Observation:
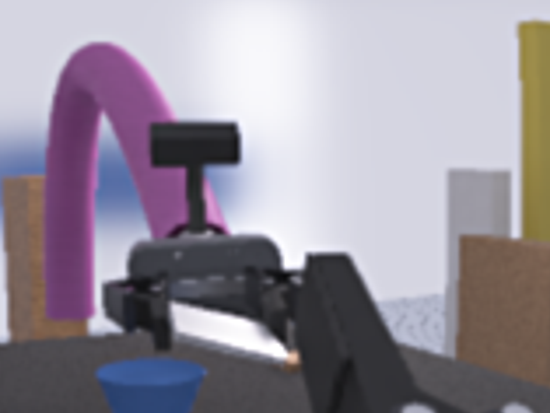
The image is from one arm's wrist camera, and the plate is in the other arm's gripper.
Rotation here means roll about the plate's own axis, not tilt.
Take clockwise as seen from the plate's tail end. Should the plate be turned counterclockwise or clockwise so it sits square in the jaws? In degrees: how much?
Clockwise, 18°
